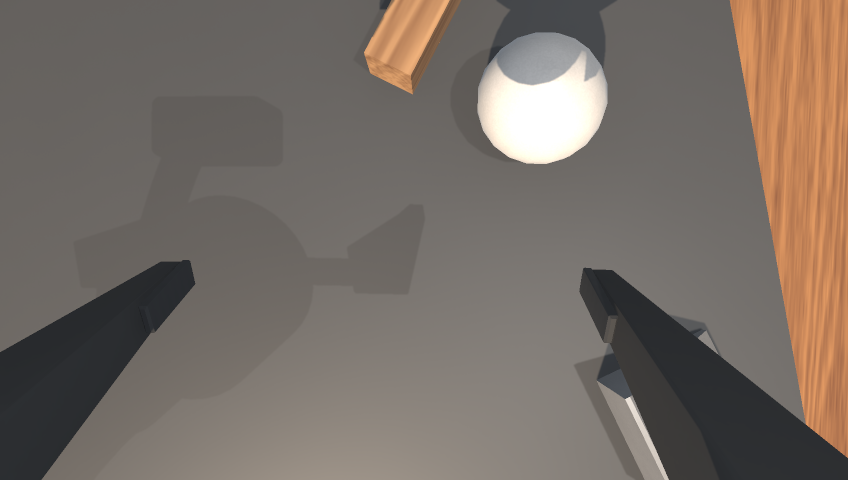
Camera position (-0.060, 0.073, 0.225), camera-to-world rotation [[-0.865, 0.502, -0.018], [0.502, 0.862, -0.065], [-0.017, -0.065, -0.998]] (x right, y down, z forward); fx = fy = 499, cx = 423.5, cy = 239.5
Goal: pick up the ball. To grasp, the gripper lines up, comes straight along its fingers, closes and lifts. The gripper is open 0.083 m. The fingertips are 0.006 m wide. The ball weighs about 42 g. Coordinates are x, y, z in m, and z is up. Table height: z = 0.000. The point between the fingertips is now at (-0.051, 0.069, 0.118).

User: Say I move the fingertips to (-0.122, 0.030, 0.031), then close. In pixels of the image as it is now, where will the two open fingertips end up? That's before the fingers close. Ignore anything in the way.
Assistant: (408, 98) and (618, 101)

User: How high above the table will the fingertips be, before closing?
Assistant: 0.031 m

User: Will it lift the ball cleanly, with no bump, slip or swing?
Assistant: Yes.

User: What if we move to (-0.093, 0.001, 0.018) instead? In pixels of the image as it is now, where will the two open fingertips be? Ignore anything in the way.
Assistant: (316, 85) and (512, 88)

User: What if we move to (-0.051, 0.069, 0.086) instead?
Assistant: (248, 271) and (546, 277)
